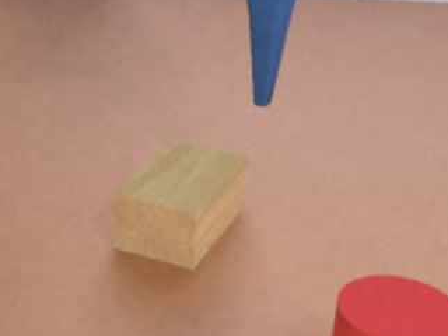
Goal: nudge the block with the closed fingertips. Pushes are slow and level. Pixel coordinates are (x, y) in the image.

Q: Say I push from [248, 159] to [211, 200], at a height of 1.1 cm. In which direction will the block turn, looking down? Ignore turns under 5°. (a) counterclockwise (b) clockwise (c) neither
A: b
